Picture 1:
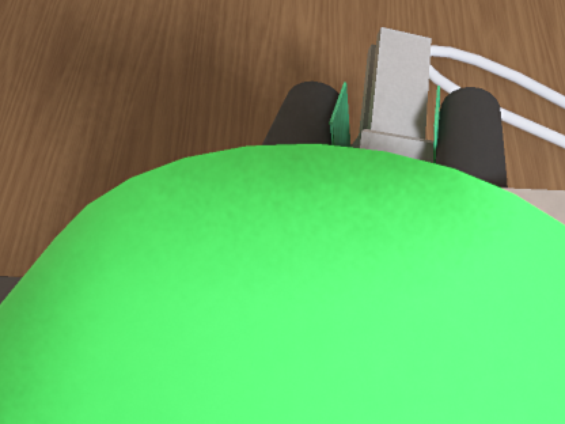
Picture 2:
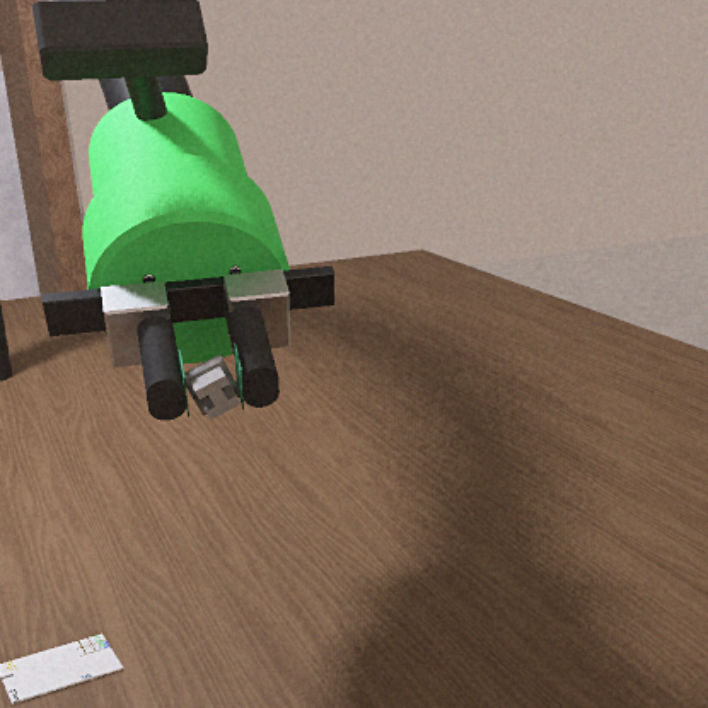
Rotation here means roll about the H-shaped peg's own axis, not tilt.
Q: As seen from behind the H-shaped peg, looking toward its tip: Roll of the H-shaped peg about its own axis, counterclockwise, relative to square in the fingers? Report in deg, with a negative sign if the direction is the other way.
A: -21
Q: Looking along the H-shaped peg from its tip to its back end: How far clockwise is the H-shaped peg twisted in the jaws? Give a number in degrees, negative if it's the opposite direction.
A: -21
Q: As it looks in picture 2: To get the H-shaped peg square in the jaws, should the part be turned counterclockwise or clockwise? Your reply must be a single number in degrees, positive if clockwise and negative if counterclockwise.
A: 21
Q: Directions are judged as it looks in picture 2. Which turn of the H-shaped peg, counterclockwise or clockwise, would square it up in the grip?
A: clockwise
